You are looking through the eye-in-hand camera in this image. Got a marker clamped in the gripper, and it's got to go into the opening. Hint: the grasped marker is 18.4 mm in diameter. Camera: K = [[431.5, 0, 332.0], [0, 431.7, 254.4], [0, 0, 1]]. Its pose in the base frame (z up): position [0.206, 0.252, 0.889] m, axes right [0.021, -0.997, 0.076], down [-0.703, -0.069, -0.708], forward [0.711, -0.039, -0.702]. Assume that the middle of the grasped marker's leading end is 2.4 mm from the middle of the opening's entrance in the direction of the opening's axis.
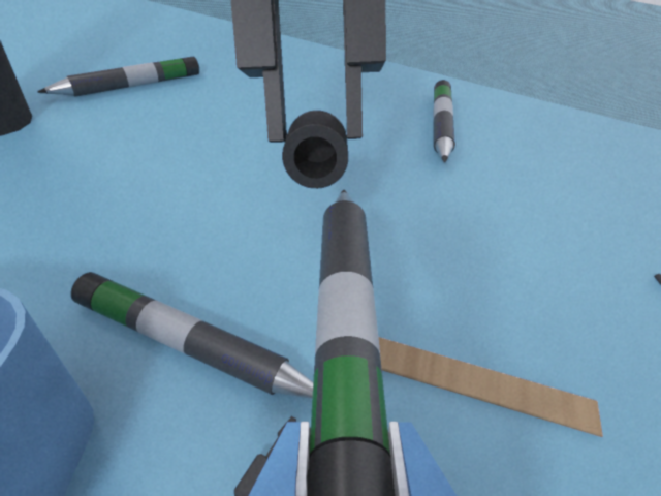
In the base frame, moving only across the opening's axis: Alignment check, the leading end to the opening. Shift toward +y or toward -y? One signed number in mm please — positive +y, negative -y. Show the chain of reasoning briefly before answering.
Move to the right ≈ -13.8 mm, along [0.01, -1.00, 0.05]
Move away from the viewer ≈ -15.1 mm, along [-0.22, -0.05, -0.97]
y: -13.8 × -1.0 + -15.1 × -0.05 = 14.6 mm
=> 14.6
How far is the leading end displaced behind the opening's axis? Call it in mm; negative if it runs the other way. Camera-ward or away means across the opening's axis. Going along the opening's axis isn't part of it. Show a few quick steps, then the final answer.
Leading end at (343, 191), opening at (315, 158)
Gap along the axis ≈ 2.4 mm
Pushed straight in, it lands at (343, 189)
Its miss has a component of 30.3 px away from the viewer
Scale that way ≈ 2.01 px/mm
Offset = 30.3 / 2.01 = 15.1 mm
=> 15.1
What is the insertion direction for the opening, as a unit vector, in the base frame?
[0.98, 0.00, -0.22]
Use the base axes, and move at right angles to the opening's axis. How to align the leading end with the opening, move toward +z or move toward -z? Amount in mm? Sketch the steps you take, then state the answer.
Move to the right ≈ -13.8 mm, along [0.01, -1.00, 0.05]
Move away from the viewer ≈ -15.1 mm, along [-0.22, -0.05, -0.97]
z: -13.8 × 0.05 + -15.1 × -0.97 = 14.0 mm
=> +z, 14.0 mm
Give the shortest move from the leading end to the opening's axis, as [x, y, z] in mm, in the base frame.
[3.2, 14.5, 14.0]
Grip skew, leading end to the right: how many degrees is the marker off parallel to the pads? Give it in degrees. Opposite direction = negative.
1
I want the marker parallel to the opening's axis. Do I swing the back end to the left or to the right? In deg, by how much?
0°
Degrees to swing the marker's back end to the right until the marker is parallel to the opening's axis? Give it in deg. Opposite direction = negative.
0
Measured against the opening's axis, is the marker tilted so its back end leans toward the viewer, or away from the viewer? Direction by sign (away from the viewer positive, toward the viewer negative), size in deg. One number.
3
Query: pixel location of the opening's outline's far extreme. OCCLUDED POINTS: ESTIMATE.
(315, 178)
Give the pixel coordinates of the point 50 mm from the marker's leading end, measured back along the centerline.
(345, 250)
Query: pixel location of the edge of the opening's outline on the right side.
(336, 158)
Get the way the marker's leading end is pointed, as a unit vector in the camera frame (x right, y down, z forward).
[0.01, -0.57, 0.82]
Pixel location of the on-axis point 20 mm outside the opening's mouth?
(313, 174)
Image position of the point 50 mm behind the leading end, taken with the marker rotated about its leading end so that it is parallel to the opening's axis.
(346, 244)
